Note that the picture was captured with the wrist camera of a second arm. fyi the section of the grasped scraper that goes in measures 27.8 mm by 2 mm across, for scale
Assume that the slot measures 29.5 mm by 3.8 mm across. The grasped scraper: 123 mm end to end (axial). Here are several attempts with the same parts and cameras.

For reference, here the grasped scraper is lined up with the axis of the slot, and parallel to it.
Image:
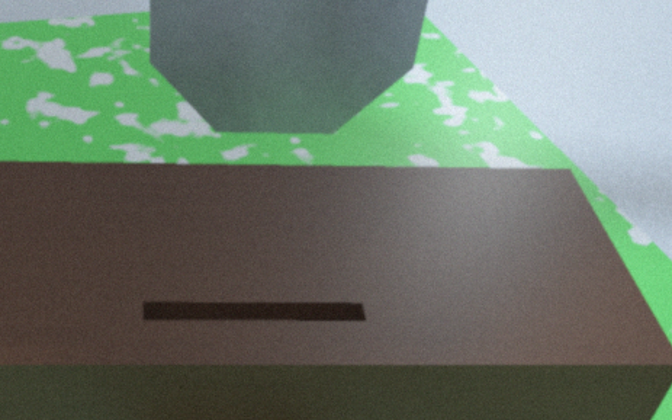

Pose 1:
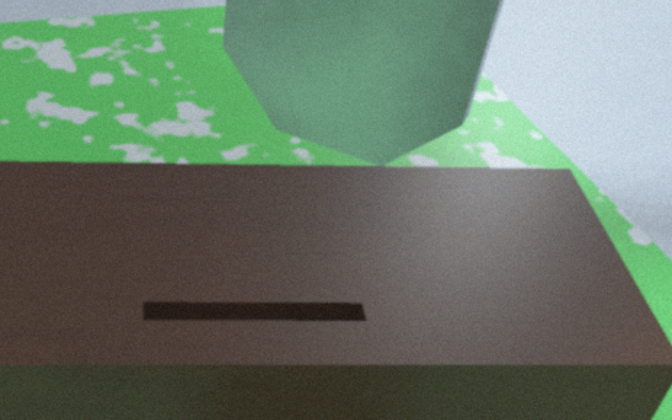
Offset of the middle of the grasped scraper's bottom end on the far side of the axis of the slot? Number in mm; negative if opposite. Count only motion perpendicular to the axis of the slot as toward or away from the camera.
1.3
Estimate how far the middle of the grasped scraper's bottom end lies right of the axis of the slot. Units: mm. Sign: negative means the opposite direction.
6.4
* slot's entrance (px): (254, 311)
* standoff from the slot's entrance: 24.3 mm

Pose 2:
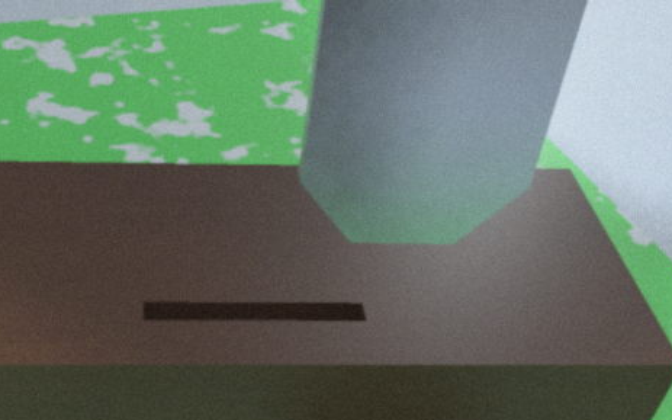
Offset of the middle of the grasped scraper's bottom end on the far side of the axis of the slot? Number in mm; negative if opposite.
4.1
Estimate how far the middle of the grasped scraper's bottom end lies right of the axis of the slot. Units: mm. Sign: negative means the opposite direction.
16.9
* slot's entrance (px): (254, 311)
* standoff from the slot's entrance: 11.4 mm

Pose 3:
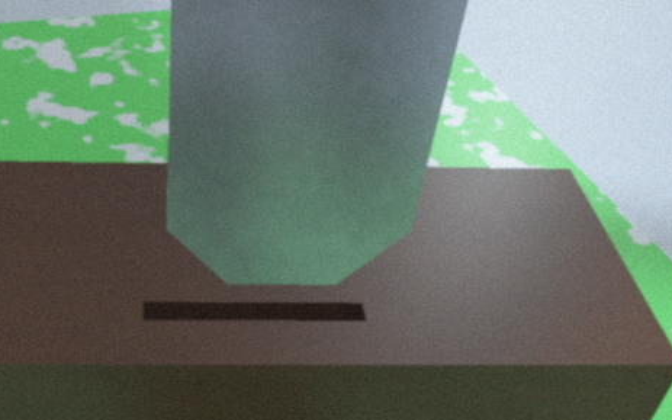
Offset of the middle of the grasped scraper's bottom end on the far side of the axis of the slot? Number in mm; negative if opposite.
-5.9
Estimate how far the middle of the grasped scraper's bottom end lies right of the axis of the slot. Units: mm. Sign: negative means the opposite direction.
2.9
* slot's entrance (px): (254, 311)
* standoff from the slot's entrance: 9.8 mm

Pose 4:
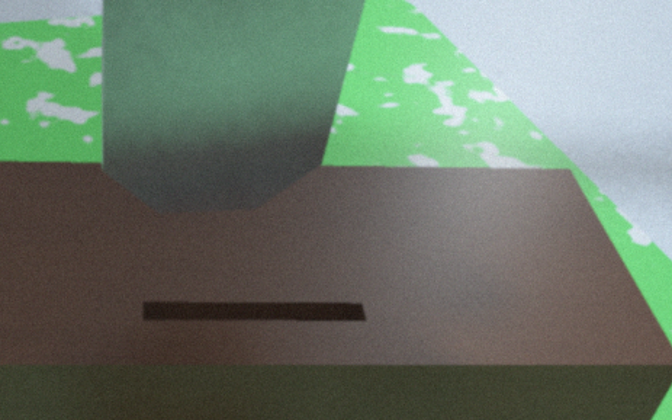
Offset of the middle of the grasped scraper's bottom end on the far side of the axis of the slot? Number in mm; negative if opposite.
9.4
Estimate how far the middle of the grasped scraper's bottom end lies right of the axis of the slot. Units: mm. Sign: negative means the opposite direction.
-7.4
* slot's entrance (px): (254, 311)
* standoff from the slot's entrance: 8.9 mm

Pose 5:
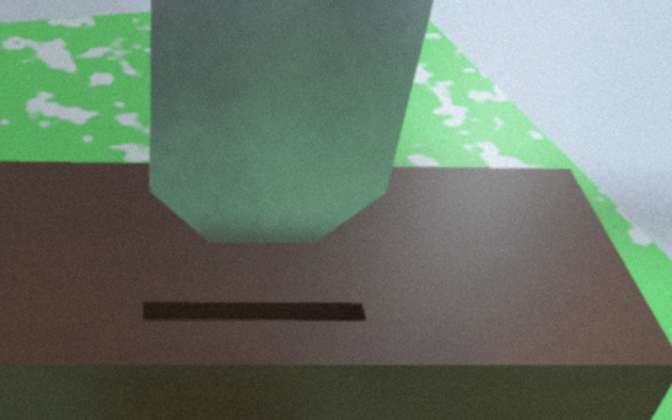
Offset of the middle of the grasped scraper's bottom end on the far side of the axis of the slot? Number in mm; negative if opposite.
0.7
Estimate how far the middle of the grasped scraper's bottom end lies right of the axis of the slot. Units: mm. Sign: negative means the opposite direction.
-0.1
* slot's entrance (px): (254, 311)
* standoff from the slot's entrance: 10.9 mm

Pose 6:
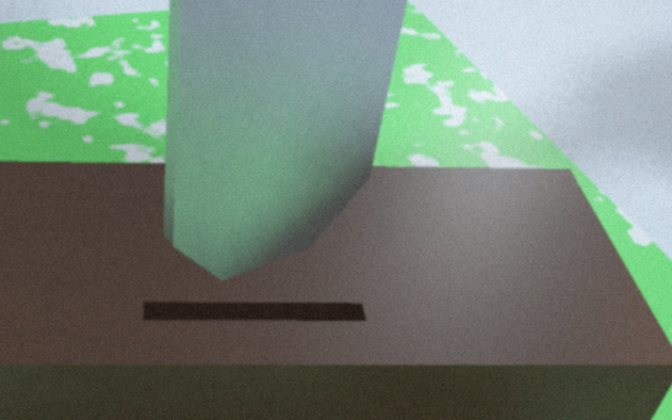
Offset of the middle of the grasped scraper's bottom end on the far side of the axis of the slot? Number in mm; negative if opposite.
-3.2
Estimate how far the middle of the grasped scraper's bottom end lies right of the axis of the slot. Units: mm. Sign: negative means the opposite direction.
0.6
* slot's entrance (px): (254, 311)
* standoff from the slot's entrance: 10.5 mm

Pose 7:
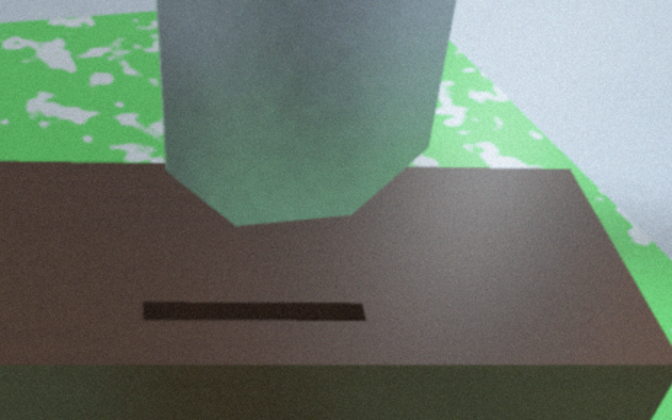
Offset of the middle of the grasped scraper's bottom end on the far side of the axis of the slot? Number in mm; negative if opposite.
-6.9
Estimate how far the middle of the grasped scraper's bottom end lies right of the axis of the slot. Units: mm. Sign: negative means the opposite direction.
3.3
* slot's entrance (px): (254, 311)
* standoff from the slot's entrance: 19.6 mm
